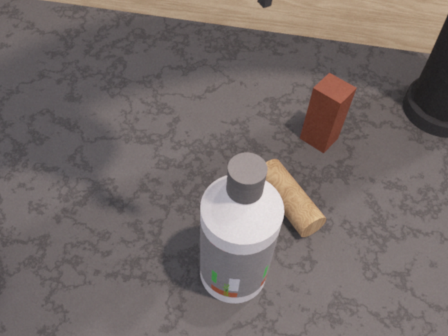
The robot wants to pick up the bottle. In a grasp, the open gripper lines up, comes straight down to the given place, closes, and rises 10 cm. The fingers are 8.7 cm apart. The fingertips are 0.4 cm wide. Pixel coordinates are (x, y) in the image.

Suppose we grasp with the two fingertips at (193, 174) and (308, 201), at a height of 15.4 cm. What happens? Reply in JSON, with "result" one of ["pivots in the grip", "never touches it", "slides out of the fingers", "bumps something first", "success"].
{"result": "success"}
